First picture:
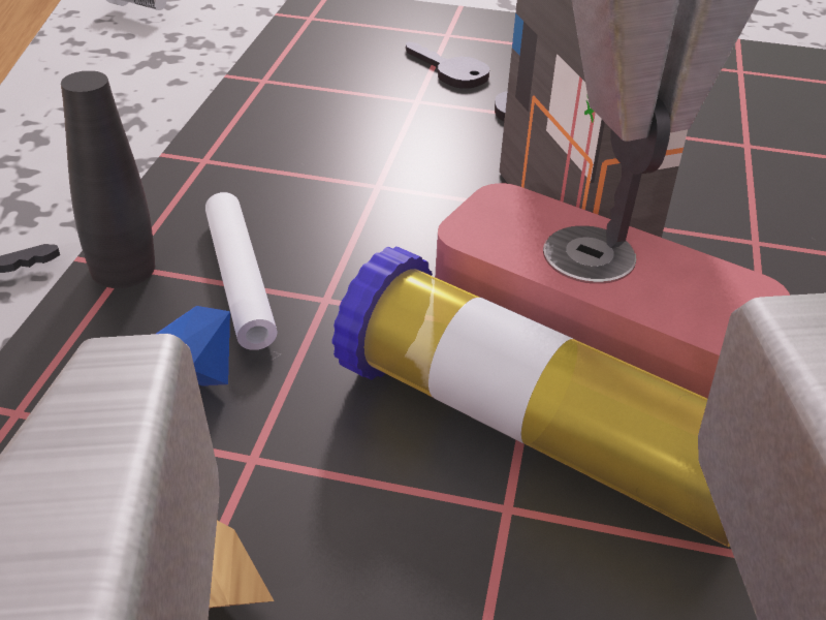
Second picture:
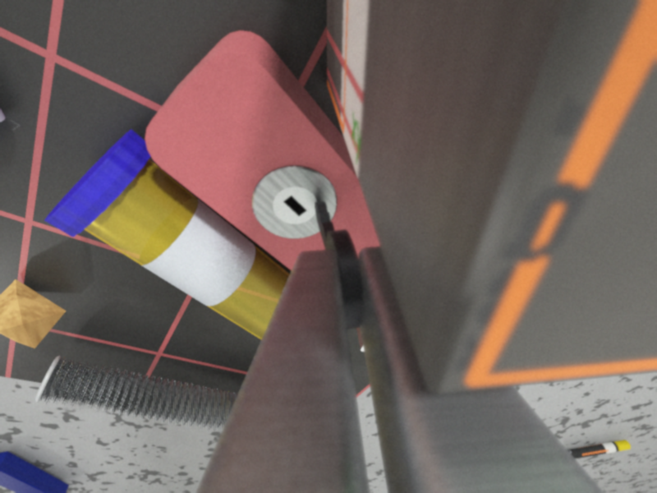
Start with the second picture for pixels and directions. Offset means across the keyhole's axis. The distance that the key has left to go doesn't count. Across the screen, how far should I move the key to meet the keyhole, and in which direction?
6.6 mm to the left

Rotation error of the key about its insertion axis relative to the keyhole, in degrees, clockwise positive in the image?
+37

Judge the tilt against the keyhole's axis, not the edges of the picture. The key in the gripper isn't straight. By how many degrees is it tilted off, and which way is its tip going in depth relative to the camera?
4°, tip away from the camera

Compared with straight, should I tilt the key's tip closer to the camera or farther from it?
Closer to the camera.

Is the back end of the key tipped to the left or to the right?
right

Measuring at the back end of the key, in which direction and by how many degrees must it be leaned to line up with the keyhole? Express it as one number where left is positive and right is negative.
+5°
